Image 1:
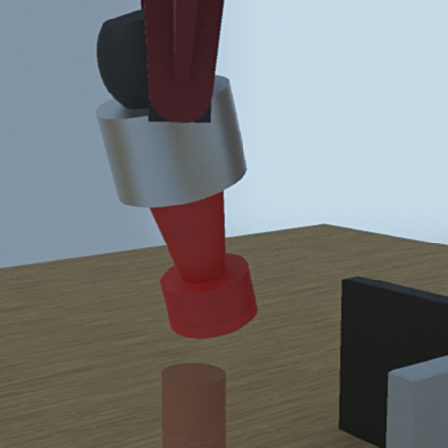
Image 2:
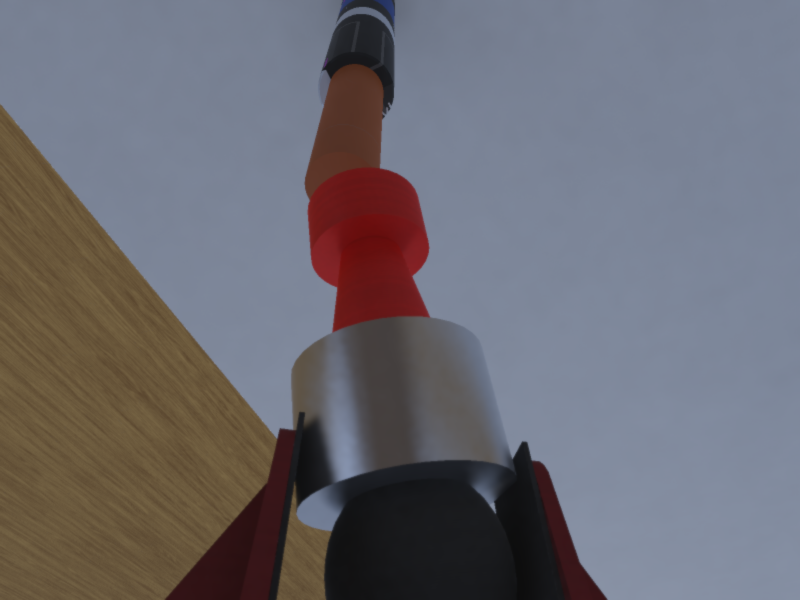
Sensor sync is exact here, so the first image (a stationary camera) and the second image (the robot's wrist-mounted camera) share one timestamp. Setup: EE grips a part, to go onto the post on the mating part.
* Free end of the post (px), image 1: [193, 373]
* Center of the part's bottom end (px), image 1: [213, 316]
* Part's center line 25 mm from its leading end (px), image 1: [192, 224]
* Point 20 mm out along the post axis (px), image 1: [192, 296]
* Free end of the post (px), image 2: [341, 186]
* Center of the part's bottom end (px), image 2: [363, 209]
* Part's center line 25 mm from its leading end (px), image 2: [379, 314]
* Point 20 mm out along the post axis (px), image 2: [334, 236]
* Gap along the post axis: 16 mm
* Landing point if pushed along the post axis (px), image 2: [366, 171]
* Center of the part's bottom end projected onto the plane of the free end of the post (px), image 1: [214, 379]
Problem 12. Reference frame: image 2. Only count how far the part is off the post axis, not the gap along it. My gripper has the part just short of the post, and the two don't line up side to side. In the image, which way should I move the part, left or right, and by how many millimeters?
Left, 5 mm
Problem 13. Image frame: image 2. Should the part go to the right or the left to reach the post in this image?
The left
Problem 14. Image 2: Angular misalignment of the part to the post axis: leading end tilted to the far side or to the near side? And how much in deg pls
14° to the near side
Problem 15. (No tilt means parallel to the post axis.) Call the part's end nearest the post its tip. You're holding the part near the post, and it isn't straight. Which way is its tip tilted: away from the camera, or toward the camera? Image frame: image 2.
toward
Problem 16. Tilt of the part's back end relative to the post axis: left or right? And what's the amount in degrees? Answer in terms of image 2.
10° right
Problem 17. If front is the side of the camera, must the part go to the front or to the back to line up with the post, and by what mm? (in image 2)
To the back, 5 mm.
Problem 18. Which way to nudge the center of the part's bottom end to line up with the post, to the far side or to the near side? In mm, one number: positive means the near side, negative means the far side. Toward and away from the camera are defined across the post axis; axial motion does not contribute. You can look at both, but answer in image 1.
-4
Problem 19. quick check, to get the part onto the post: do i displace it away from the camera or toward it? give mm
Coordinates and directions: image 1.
away from the camera, 4 mm
